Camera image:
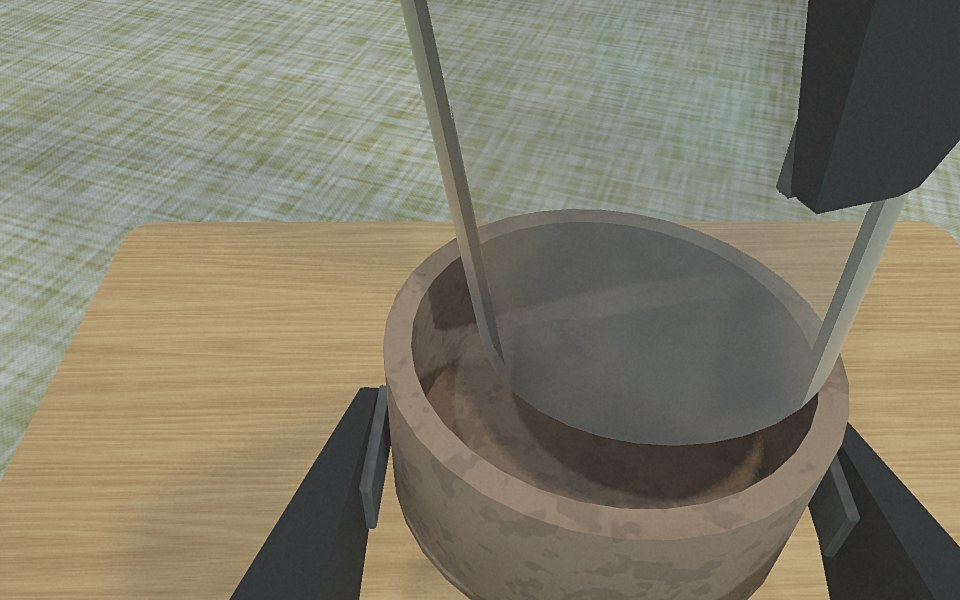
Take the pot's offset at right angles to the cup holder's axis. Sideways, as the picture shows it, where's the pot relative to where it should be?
Too far right
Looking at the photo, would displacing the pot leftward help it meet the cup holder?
Yes
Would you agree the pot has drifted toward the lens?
No
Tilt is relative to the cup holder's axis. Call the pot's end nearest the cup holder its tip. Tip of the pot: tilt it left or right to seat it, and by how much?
Left by 7°
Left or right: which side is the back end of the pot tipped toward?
Left
